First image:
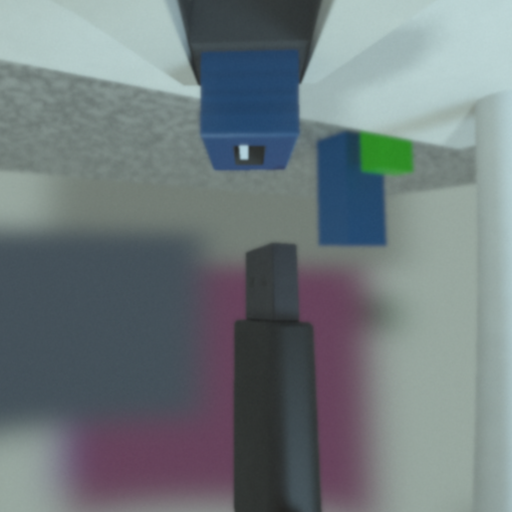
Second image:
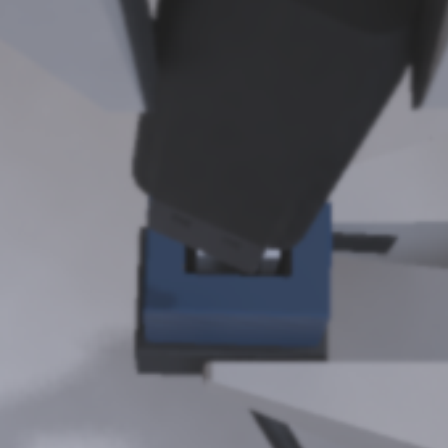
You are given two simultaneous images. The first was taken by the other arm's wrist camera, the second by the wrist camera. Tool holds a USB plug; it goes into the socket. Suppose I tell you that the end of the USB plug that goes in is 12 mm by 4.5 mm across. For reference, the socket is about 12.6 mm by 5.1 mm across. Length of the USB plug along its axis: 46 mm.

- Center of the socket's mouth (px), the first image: (249, 156)
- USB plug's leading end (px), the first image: (269, 247)
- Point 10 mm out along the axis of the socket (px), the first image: (249, 215)
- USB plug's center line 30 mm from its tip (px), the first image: (273, 444)
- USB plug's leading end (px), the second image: (207, 232)
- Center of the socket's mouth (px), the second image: (238, 254)
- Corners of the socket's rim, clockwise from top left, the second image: (184, 232), (293, 235), (292, 277), (183, 274)
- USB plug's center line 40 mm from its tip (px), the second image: (290, 7)
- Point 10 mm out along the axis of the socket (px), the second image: (243, 221)
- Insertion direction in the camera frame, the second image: [-0.01, 0.20, 0.98]
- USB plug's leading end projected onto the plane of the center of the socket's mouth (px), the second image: (203, 282)
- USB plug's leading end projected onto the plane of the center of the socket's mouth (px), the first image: (268, 161)

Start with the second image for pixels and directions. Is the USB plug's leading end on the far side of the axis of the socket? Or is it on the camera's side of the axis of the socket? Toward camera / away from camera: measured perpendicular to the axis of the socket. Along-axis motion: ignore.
Camera's side

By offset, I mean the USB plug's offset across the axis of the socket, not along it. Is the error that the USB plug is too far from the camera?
No

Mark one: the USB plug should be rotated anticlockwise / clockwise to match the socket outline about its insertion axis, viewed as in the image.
anticlockwise

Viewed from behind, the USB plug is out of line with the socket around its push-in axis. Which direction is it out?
Clockwise

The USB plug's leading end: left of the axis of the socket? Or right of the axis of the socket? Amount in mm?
Left, 4 mm

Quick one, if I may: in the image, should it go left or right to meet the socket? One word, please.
right

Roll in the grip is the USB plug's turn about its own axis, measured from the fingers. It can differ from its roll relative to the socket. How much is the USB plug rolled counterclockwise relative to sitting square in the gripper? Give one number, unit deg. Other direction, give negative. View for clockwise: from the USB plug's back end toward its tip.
-21

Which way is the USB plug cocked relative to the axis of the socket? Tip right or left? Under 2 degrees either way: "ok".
Left

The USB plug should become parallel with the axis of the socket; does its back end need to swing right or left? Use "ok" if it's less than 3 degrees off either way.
Left

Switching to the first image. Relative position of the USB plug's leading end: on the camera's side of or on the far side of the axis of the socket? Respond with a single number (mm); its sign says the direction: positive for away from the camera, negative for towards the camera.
+4

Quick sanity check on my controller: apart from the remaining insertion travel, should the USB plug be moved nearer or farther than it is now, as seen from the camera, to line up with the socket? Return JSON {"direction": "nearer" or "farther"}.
{"direction": "nearer"}

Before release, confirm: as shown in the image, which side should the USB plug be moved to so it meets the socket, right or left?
Left
